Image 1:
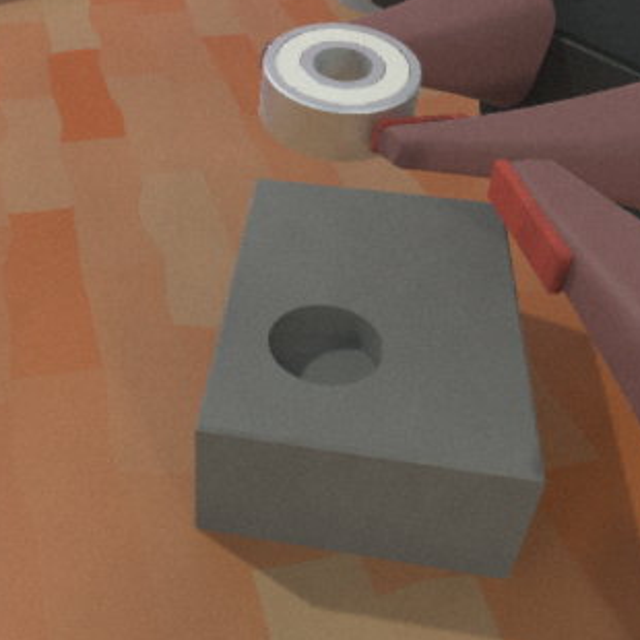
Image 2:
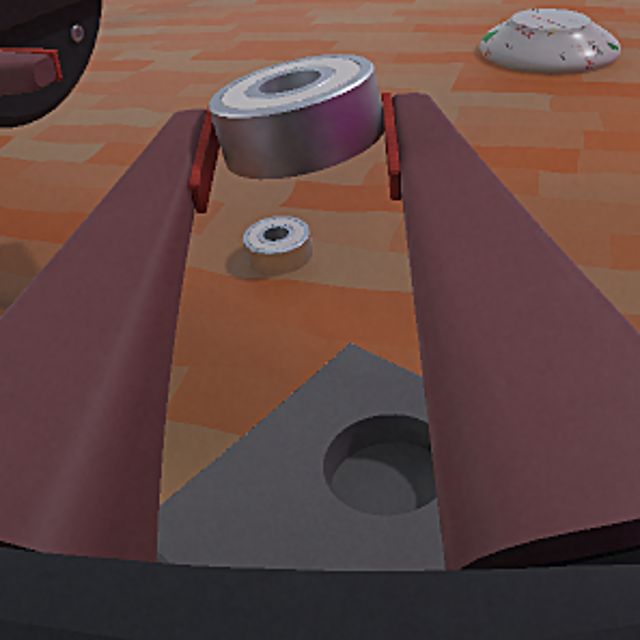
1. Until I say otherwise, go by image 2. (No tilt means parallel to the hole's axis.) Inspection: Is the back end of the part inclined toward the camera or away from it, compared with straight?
The back end is inclined 4° away from the camera.

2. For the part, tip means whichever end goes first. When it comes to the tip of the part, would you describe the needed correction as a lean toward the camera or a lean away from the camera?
Away

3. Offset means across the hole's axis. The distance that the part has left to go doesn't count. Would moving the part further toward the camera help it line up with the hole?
Yes

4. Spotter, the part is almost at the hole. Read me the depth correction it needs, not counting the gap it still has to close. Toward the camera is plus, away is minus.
+10.4 mm

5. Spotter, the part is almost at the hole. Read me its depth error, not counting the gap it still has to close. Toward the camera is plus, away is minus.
-10.4 mm

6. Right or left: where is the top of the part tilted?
left

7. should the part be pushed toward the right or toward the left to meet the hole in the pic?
toward the right

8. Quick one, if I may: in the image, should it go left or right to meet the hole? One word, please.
right
